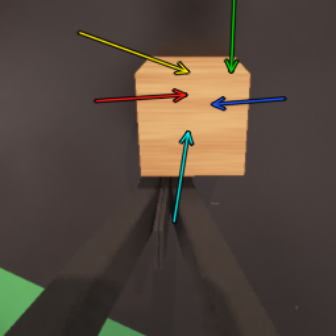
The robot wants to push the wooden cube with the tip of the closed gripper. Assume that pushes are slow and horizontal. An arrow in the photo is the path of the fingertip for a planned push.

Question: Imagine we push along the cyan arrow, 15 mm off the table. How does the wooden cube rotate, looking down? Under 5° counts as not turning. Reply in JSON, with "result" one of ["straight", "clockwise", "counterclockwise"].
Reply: {"result": "straight"}
